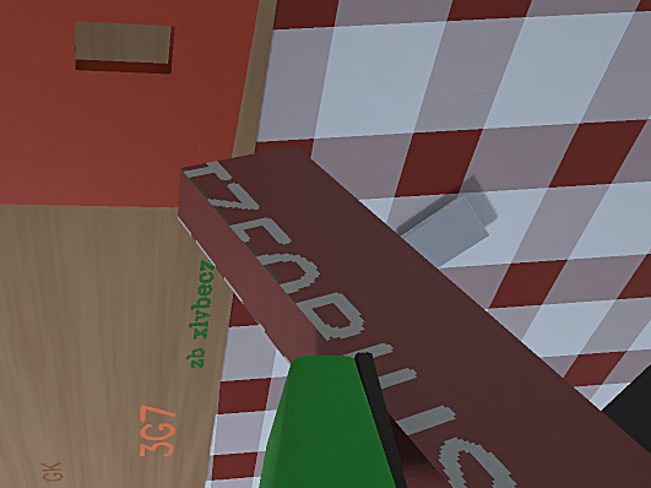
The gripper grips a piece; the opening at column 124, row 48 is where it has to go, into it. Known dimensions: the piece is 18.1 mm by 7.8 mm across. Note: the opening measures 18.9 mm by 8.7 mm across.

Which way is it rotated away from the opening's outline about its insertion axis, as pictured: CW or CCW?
CCW
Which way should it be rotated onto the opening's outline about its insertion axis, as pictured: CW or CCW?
CW
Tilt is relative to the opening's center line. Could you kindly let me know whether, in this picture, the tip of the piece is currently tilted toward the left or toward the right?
The tip is tilted toward the left.
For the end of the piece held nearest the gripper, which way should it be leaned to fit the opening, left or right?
left
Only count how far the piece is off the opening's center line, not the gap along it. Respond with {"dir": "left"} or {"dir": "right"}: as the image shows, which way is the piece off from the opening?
{"dir": "right"}
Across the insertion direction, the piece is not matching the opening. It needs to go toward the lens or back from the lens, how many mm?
Toward the lens, 5.5 mm.
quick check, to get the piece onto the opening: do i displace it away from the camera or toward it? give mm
toward the camera, 5.5 mm
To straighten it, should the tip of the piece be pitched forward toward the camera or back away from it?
The tip should be pitched back away from the camera.
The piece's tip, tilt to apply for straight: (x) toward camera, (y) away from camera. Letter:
y
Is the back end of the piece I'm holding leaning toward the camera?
No.
